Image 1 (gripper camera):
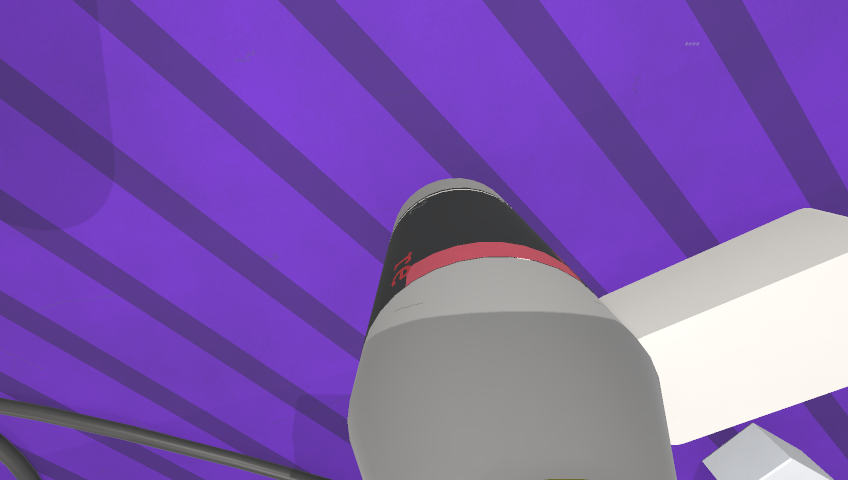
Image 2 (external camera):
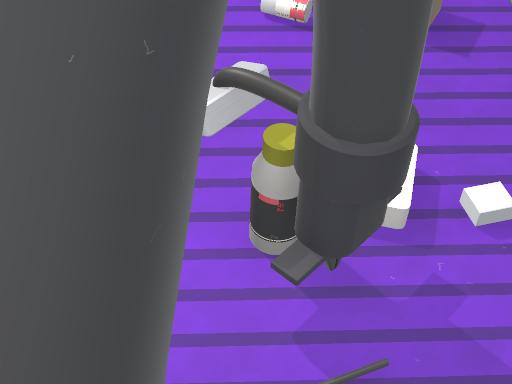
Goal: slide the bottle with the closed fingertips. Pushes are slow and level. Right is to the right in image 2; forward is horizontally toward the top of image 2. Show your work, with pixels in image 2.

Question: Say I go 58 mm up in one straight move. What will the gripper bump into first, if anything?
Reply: Path of the gripper's tip: (332, 266) to (341, 214)
Height above the table: 9 mm to 67 mm
Nothing is in the way.
Answer: Nothing
